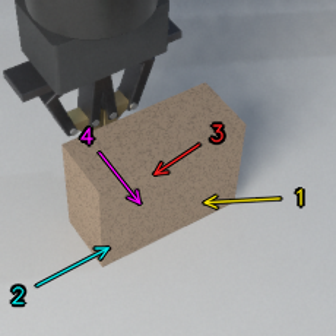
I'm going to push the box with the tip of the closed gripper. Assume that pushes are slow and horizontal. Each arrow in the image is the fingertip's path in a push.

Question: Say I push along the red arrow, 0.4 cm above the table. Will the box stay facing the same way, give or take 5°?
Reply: Yes
